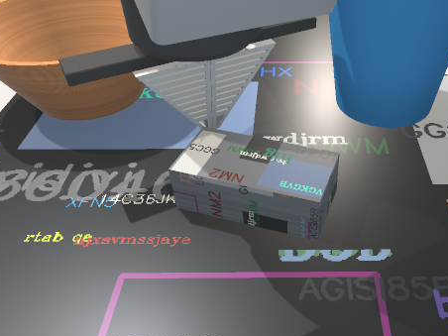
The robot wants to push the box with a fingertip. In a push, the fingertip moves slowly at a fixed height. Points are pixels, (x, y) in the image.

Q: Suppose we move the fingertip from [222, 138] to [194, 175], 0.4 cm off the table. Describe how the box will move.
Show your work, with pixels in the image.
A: In the image, it goes mostly down.
The center of mass is at [257, 180]. Projected to the push's height, it's at [258, 192].
The push's line passes left of the center of mass.
Pushing down, left of the center of mass, turns it counterclockwise.
Answer: It slides, and turns counterclockwise by about 25° (seen from above).
